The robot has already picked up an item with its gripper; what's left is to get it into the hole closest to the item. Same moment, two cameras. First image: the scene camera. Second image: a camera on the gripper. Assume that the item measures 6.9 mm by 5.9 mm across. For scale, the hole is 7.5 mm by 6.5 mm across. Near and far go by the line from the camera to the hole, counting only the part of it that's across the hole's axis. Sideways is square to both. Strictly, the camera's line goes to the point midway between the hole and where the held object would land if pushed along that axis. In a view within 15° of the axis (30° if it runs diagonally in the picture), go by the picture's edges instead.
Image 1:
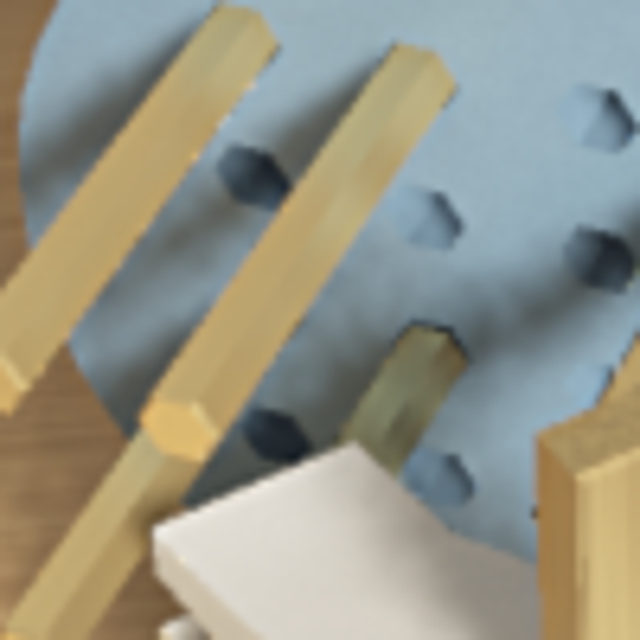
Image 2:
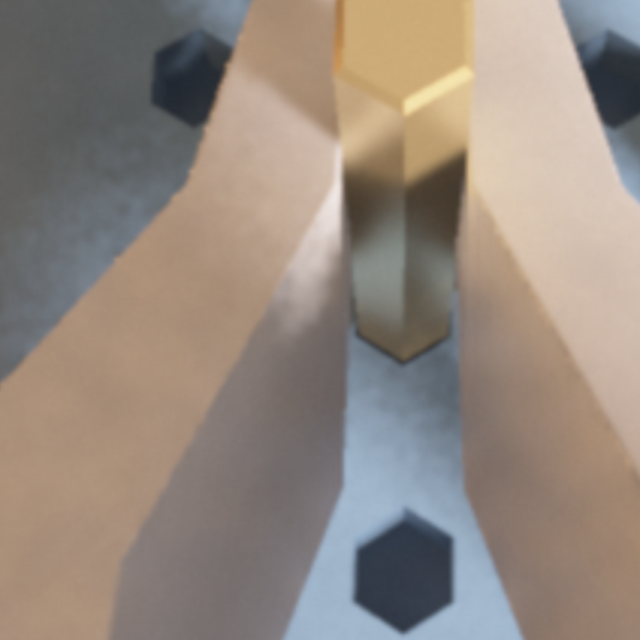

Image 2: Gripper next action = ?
It's lined up and straight, so guide it straight in.
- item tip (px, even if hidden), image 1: (432, 352)
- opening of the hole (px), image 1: (432, 351)
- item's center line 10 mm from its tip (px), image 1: (387, 424)
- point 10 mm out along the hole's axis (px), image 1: (387, 423)
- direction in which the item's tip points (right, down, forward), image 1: [0.31, -0.64, 0.70]
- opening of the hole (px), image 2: (403, 308)
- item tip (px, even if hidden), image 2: (403, 308)
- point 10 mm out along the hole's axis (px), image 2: (403, 273)
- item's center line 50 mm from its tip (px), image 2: (404, 67)
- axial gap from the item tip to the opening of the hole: 0 mm
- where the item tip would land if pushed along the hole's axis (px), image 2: (403, 309)
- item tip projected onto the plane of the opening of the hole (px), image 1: (433, 351)
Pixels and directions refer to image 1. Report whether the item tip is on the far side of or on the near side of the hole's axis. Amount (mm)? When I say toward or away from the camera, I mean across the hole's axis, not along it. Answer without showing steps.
0 mm
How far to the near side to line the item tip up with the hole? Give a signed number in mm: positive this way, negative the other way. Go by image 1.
0
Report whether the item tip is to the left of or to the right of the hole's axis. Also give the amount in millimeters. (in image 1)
0 mm
